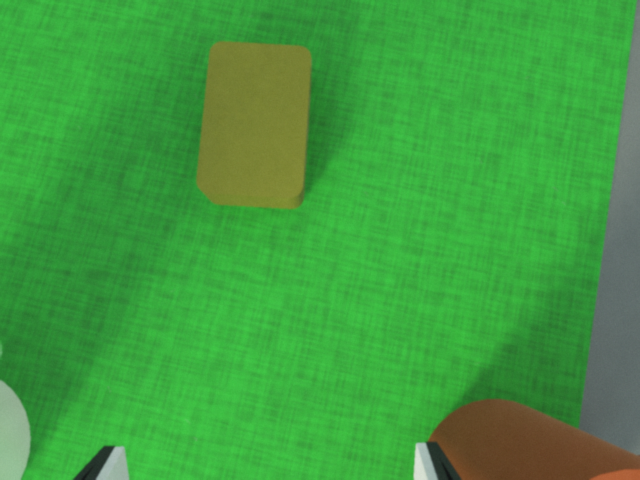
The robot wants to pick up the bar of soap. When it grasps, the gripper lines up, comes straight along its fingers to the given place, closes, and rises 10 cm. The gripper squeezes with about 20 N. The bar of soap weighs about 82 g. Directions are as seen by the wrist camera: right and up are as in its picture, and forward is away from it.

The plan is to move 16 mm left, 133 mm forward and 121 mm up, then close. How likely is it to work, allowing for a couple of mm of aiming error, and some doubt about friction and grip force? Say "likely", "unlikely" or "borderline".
borderline
